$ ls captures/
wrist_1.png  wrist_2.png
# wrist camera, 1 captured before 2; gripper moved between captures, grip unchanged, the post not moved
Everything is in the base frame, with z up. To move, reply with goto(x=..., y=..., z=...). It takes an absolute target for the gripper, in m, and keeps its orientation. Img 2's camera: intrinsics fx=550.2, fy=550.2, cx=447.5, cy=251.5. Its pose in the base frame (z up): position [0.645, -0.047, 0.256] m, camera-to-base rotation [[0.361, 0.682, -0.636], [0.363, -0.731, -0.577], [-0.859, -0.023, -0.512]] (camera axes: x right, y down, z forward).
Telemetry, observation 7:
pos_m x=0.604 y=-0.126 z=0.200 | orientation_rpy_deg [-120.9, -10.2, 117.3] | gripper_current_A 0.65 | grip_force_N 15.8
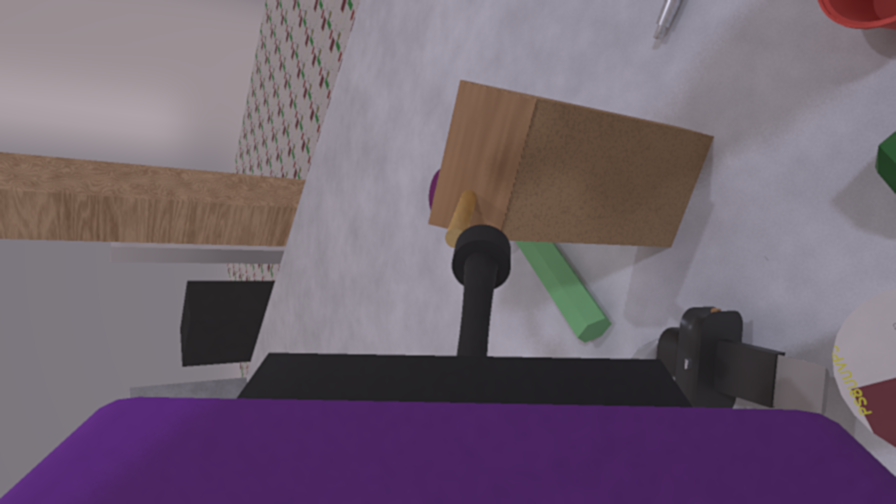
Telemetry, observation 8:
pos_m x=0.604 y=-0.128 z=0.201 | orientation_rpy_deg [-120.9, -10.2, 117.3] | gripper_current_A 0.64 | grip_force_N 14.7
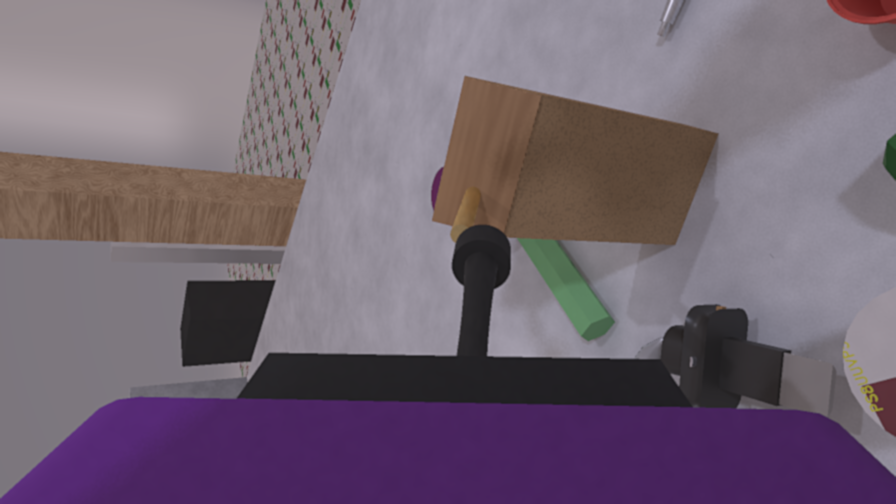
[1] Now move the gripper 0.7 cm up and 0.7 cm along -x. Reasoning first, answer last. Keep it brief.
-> Now at x=0.604 y=-0.128 z=0.201
Move by x=-0.007 y=0.000 z=0.007
x: 0.604 - 0.007 = 0.597
y: -0.128 + 0.000 = -0.128
z: 0.201 + 0.007 = 0.208
=> goto(x=0.597, y=-0.128, z=0.208)
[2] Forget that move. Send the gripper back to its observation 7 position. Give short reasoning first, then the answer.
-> Now at x=0.604 y=-0.128 z=0.201
Move by x=0.000 y=0.002 z=-0.001
x: 0.604 + 0.000 = 0.604
y: -0.128 + 0.002 = -0.126
z: 0.201 - 0.001 = 0.200
=> goto(x=0.604, y=-0.126, z=0.200)
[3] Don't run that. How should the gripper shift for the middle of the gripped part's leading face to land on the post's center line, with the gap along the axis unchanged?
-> goto(x=0.600, y=-0.131, z=0.207)
